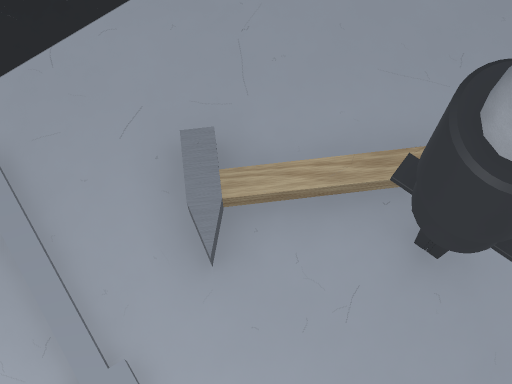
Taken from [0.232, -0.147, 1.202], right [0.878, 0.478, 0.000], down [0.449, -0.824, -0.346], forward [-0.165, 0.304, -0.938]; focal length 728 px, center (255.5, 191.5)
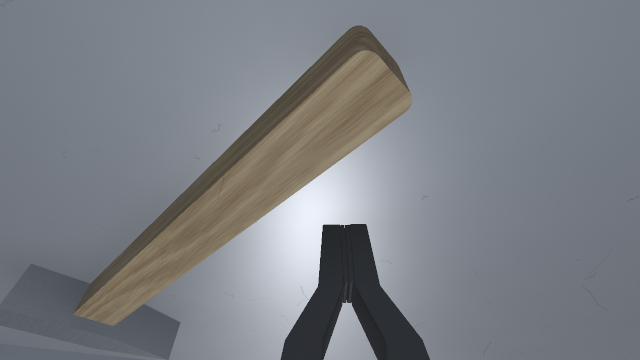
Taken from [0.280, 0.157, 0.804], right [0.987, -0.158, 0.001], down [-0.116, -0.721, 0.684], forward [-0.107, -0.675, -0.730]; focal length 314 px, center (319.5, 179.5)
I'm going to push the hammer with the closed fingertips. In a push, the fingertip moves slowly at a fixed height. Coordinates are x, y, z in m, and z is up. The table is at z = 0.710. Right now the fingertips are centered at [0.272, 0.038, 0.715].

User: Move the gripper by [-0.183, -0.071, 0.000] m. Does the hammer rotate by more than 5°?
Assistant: Yes

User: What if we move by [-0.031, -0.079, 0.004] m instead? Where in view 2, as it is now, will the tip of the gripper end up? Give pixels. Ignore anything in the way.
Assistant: [309, 319]

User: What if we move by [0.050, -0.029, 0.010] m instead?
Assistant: [453, 278]

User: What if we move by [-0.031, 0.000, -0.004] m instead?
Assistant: [280, 236]
